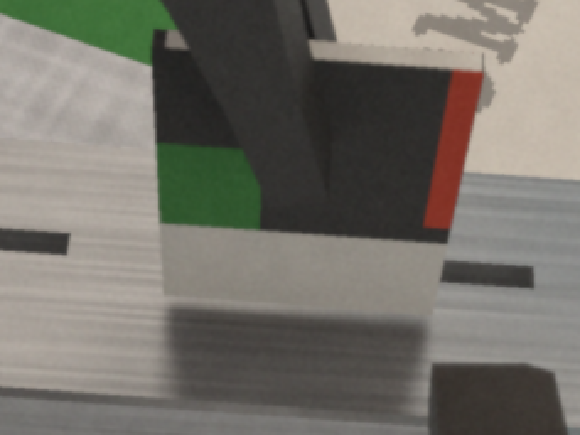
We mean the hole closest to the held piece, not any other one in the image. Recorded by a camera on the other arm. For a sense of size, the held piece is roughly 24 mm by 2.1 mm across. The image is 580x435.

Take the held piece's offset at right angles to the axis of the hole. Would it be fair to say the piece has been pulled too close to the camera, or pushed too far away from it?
pulled

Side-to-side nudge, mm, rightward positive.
9.0 mm
